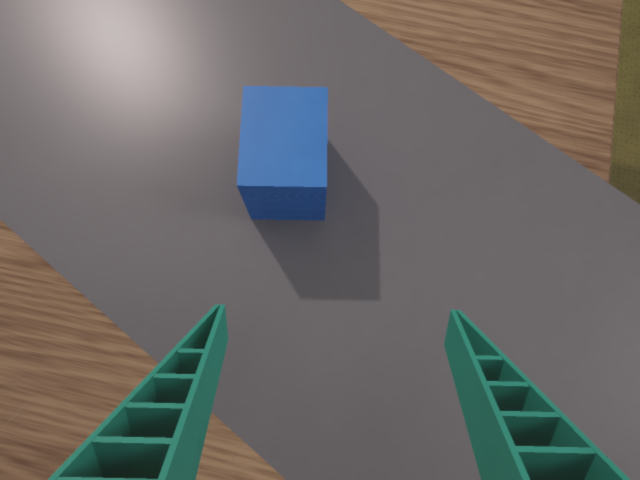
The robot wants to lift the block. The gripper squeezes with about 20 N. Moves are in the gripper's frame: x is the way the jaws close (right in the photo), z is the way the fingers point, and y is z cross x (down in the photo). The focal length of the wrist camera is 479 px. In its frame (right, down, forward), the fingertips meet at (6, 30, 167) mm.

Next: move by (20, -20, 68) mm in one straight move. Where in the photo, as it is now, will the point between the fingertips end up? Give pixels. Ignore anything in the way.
(379, 194)

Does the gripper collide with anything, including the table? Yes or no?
Yes

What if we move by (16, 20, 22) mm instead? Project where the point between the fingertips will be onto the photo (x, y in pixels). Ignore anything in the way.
(371, 328)

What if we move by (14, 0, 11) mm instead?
(375, 307)
